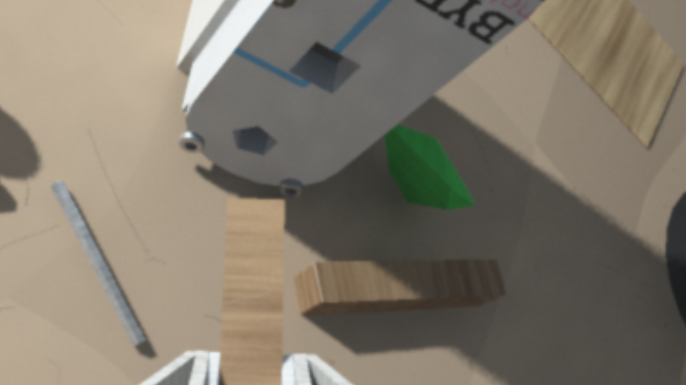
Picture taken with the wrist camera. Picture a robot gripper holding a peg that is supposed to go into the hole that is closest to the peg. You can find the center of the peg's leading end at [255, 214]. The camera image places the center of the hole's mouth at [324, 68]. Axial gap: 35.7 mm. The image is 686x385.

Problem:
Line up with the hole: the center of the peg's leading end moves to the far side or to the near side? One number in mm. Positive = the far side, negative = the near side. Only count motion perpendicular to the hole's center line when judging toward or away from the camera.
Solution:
0.2

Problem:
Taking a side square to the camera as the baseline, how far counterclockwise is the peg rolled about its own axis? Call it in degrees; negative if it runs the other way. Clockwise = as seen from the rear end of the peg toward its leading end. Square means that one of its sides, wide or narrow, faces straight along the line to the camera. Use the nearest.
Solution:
0

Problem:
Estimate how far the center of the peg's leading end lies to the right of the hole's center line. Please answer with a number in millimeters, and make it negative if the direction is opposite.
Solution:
-8.1

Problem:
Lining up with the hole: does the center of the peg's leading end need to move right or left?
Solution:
Right

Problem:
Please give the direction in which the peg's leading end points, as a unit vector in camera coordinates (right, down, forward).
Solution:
[0.03, -0.90, 0.43]

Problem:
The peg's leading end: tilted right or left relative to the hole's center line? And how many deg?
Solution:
Left, 8 deg

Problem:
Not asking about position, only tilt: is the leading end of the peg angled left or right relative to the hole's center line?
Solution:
Left

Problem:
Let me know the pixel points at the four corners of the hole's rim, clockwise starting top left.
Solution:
[316, 41], [361, 65], [332, 93], [288, 71]

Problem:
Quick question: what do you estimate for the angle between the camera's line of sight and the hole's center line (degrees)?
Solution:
49 deg

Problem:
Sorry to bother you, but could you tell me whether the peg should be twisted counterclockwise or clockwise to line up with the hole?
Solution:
Clockwise

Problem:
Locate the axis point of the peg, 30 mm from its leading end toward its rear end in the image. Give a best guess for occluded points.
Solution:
[251, 360]

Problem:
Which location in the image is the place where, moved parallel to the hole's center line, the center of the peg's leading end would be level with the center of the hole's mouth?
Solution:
[284, 60]

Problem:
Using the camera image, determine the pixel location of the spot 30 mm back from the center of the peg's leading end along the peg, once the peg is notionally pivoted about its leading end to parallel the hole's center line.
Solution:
[227, 364]

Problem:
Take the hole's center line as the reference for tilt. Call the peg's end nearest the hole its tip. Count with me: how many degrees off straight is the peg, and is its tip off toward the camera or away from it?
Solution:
5 degrees, away from the camera.

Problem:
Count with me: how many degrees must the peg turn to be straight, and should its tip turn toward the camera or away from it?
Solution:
5 degrees, toward the camera.
